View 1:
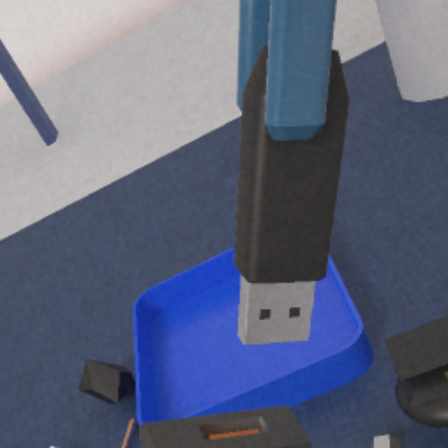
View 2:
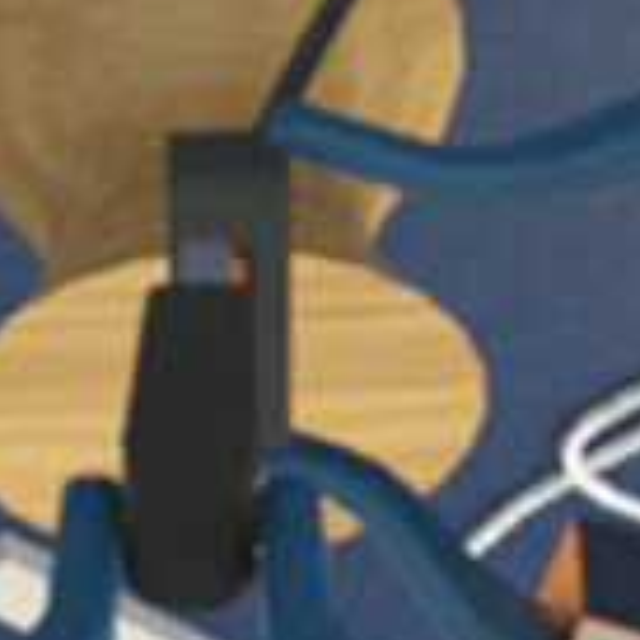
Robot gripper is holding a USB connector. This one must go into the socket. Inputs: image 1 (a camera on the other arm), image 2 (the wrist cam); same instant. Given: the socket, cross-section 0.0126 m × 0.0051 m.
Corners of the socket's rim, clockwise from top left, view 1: [197, 424], [261, 416], [269, 431], [204, 440]
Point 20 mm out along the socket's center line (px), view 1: [239, 332]

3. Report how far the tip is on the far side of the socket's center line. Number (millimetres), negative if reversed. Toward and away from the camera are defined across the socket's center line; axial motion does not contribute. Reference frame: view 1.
4.9
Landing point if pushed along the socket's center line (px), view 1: [265, 415]
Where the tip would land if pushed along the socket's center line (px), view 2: [203, 239]
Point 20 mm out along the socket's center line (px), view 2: [236, 390]
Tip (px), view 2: [206, 304]
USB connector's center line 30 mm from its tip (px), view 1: [289, 158]

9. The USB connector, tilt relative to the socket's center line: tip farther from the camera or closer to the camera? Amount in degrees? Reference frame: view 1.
Closer, 3 degrees

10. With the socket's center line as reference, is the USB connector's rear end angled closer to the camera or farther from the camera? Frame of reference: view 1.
Farther

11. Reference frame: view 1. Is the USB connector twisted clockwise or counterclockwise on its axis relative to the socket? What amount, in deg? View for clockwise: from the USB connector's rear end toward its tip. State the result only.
Clockwise, 2 degrees

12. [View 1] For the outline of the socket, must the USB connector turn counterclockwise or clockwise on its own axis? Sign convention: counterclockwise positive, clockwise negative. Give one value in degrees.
2
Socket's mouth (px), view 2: [230, 305]

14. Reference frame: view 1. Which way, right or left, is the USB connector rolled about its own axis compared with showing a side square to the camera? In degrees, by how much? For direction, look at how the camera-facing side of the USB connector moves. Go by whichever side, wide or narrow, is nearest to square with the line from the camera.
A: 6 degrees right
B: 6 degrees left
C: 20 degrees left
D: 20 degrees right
D
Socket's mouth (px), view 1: [233, 427]
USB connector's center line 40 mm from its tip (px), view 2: [188, 517]
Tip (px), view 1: [272, 338]
